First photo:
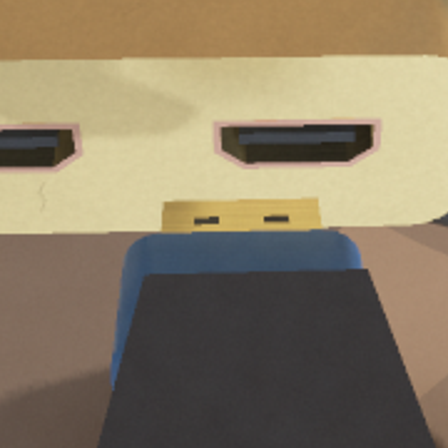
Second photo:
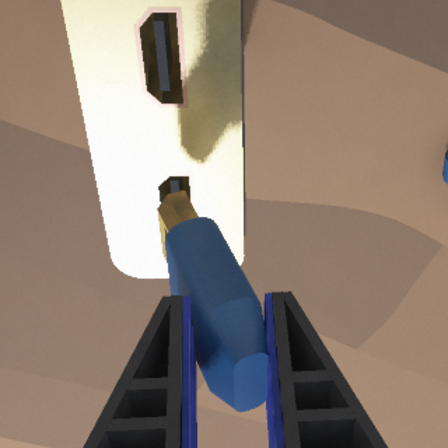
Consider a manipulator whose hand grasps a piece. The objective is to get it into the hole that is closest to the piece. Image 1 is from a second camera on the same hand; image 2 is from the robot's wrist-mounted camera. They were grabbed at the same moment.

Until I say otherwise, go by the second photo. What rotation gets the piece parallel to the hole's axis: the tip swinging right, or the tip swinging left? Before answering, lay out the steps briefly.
Tip at (173, 226)
30 mm back along its center line: (247, 375)
If it were straight, that would be at (164, 390)
The difference has a component of 82.2 px right
At about 7.69 px/mm, that's 82.2 / 7.69 = 10.7 mm
Its rear end leans asin(10.7 / 30) = 21° that way, so its tip points left
Answer: right
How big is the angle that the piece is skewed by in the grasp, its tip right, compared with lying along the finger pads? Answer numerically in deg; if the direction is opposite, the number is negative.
-20
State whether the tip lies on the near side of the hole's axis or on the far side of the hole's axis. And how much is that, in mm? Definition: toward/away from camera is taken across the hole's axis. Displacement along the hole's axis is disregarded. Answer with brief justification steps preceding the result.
The second photo: tip at (173, 226), hole at (176, 209)
The first photo: tip at (241, 220), hole at (297, 143)
Let g be the gap along the axis, d the offset away from the second photo's camera, and s the offset to the right in the second photo
s ≈ -0.3 mm
In the second photo it looks 2.8 mm out along the axis: 0.69 g + 0.73 d = 2.8
In the first photo it looks -5.6 mm across the axis (right is positive): 0.98 d + 0.18 s = -5.6
Solving: g = 10.0 mm, d = -5.7 mm
Answer: 5.7 mm to the near side
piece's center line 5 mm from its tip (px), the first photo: (242, 246)
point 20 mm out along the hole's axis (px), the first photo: (308, 307)
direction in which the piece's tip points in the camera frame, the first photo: [-0.08, -0.49, 0.87]
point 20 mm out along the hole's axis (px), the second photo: (171, 300)
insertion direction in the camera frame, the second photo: [-0.05, -0.76, 0.65]
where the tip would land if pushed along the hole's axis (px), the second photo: (175, 183)
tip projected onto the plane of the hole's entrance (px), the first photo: (238, 142)
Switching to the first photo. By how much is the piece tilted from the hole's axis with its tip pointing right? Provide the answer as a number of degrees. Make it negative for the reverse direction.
-1
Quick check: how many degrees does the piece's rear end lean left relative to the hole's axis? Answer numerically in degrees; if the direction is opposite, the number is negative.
-1
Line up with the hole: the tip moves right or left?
right
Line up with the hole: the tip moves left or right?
right
